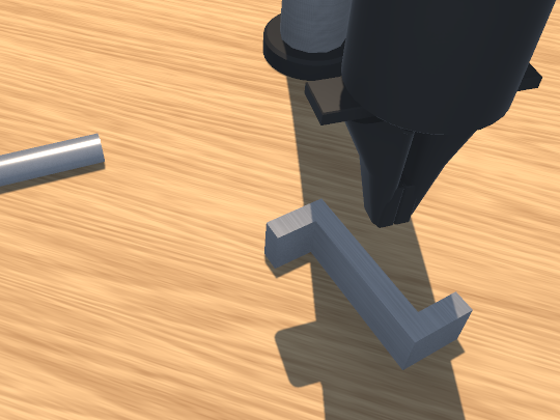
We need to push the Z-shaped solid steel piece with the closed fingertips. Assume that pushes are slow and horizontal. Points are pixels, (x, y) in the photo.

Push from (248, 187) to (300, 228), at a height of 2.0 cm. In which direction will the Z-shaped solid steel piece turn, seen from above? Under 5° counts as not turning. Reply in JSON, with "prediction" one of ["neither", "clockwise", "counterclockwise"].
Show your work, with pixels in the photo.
In the photo, it goes mostly right.
The center of mass is at (359, 279).
The push's line passes through the center of mass.
Pushing right, through the center of mass, slides it with almost no turn.
Answer: {"prediction": "neither"}
